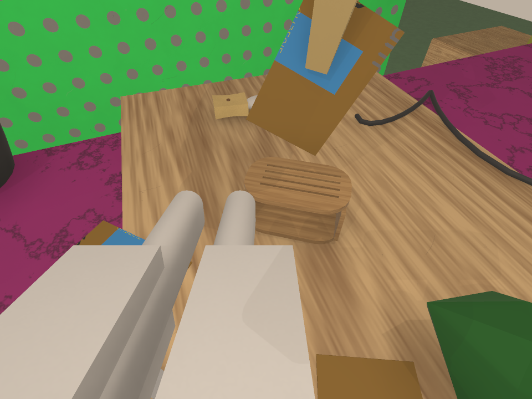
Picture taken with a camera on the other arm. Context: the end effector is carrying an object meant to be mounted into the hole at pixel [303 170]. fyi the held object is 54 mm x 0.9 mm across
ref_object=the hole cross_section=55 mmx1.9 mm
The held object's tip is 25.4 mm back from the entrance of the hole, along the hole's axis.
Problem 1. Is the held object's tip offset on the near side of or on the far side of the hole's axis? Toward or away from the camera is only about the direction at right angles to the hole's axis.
far side
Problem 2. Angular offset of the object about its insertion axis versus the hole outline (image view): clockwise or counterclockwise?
counterclockwise
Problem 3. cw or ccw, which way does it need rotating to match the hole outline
cw
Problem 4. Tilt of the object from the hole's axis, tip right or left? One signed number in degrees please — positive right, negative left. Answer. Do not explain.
-25.2
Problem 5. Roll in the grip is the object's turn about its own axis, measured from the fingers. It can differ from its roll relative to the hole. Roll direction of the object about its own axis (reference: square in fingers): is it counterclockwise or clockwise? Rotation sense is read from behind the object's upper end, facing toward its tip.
counterclockwise
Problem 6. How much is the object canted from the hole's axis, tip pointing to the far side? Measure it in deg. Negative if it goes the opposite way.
-7.1
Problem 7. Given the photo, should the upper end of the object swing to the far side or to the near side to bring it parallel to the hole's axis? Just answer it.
near side
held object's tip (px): (281, 138)
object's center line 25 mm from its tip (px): (299, 106)
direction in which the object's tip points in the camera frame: [-0.44, 0.66, 0.61]
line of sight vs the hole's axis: 49.1 degrees
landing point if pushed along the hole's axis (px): (279, 166)
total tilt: 26.1 degrees
